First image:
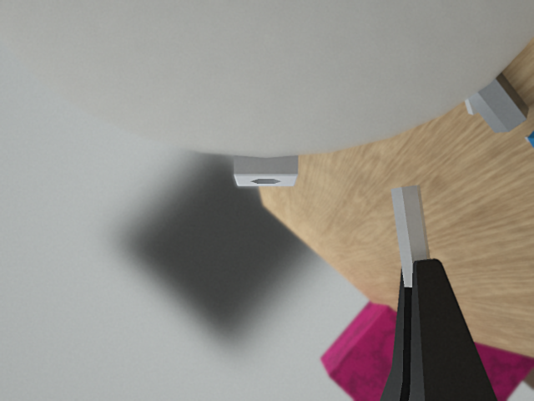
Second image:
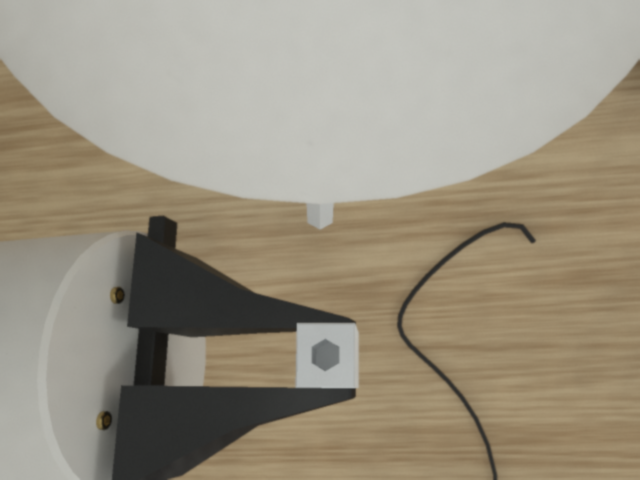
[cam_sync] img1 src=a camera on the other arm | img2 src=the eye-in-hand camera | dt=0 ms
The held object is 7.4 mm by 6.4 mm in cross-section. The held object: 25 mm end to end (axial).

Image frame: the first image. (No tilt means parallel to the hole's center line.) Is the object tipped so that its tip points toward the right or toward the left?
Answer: Its tip points toward the left.
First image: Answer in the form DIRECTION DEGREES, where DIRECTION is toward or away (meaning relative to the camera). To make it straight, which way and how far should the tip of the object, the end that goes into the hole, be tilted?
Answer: away 7
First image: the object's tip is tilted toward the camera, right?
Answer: yes
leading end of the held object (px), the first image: (405, 187)
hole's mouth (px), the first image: (265, 181)
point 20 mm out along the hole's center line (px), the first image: (265, 260)
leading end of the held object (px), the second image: (320, 216)
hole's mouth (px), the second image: (325, 354)
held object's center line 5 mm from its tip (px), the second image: (320, 207)
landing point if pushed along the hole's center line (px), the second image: (320, 218)
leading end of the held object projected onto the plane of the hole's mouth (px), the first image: (404, 180)
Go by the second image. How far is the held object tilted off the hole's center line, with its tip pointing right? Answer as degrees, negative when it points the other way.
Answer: -6
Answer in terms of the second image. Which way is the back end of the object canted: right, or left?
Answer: It's canted right.
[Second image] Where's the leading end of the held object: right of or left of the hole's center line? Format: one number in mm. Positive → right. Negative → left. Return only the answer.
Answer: -1
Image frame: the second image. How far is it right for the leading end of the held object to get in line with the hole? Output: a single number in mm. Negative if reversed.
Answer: 1
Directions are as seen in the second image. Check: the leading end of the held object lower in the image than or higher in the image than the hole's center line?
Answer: higher
